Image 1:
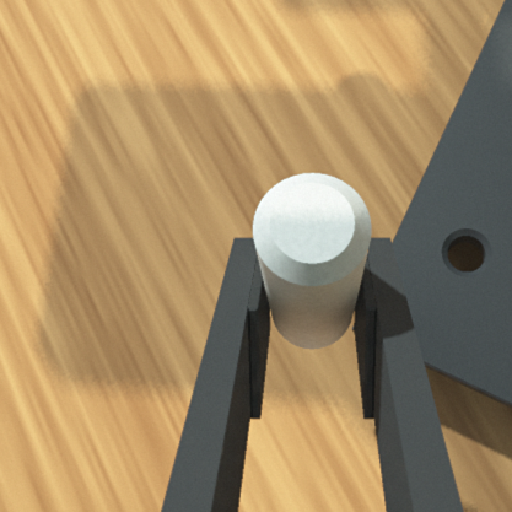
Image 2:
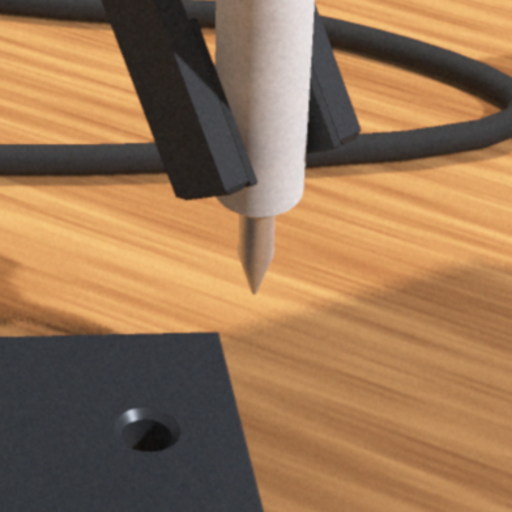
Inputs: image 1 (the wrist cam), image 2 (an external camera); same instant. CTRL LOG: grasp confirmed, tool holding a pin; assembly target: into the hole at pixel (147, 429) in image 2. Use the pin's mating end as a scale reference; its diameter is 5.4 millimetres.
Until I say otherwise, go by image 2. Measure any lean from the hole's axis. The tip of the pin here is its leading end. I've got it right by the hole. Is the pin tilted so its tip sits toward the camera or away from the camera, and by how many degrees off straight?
Tip away from the camera, 8°
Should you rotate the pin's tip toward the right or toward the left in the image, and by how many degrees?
Toward the left, 4°
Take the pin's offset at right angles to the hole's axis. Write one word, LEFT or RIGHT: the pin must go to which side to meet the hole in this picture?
LEFT
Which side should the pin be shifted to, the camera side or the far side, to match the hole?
The camera side, 30.5 mm.
